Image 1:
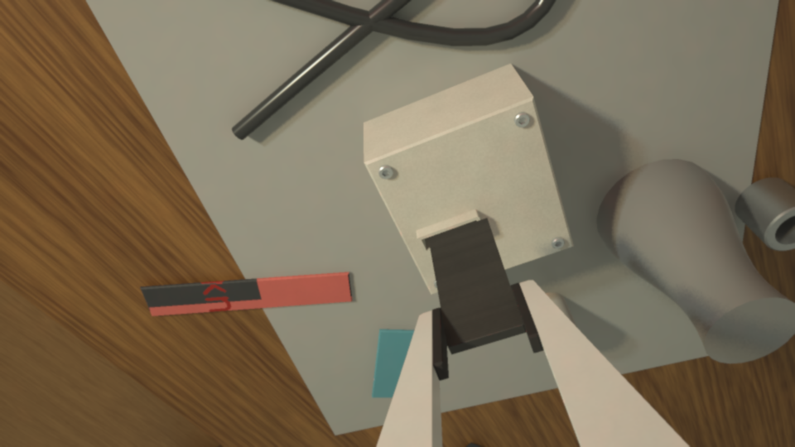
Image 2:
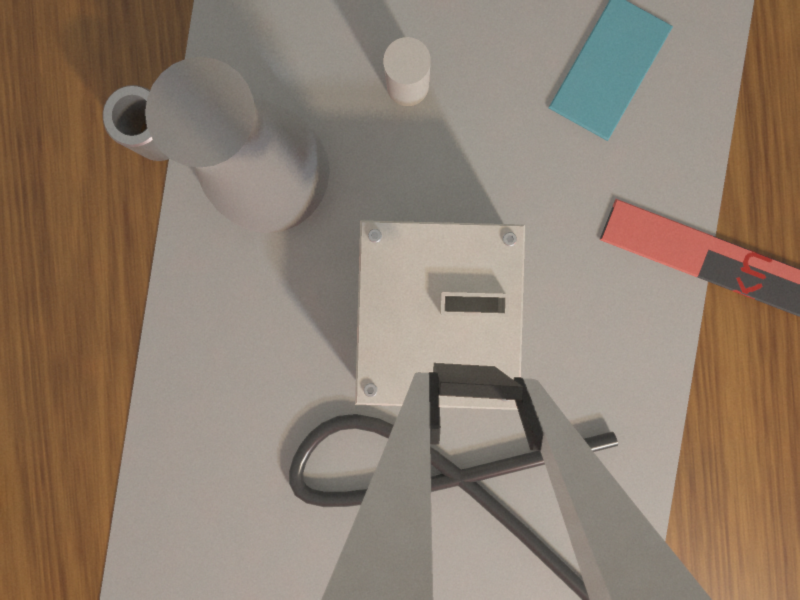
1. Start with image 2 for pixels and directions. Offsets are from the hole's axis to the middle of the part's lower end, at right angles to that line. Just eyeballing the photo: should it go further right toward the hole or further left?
It should go further right.
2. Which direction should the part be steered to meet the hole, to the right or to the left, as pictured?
It should be steered to the right.
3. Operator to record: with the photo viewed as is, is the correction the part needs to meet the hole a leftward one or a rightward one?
Rightward
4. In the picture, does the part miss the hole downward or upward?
It misses downward in the picture.
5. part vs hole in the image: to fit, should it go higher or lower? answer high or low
high
